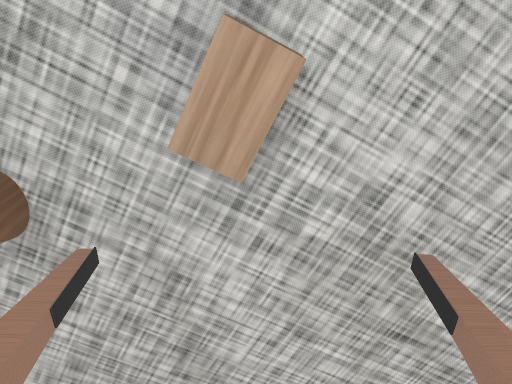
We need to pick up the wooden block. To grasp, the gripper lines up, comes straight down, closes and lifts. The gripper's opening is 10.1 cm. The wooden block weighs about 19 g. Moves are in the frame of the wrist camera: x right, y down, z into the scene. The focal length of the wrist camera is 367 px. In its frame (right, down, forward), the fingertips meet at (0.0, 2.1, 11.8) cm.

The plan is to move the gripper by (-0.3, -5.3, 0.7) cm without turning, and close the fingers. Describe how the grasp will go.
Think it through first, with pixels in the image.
Open fingertips: (97, 95) and (394, 100)
Their height above the table: 2.4 cm
Way in: clear.
Between the pads: nothing. They close 0.3 cm short of it.
Answer: The fingers miss it, and close on air.
